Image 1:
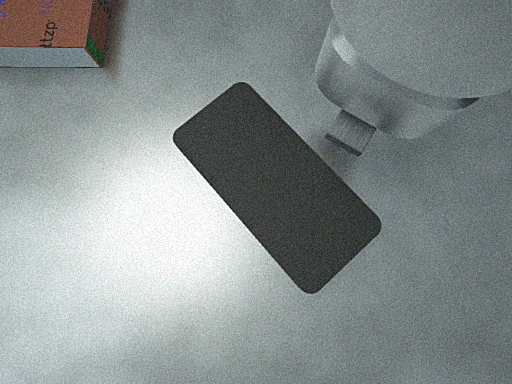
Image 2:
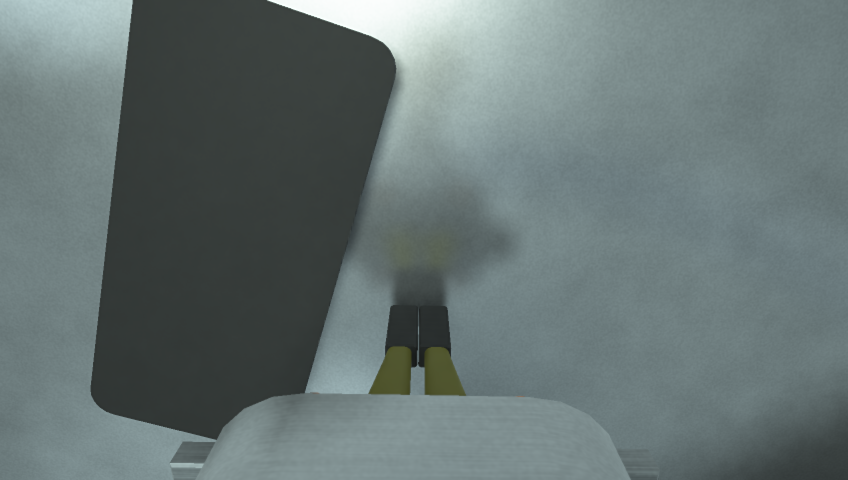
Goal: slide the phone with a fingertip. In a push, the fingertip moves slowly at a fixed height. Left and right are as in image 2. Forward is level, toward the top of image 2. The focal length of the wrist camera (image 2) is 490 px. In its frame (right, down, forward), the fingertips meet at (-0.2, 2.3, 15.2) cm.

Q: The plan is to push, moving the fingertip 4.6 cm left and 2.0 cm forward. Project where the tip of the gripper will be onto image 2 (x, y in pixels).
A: (262, 256)

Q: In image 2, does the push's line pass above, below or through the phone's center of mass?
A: Through it

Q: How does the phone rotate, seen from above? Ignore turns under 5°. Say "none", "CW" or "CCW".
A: none

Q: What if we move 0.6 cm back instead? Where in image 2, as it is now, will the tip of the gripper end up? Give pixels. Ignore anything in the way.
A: (418, 333)
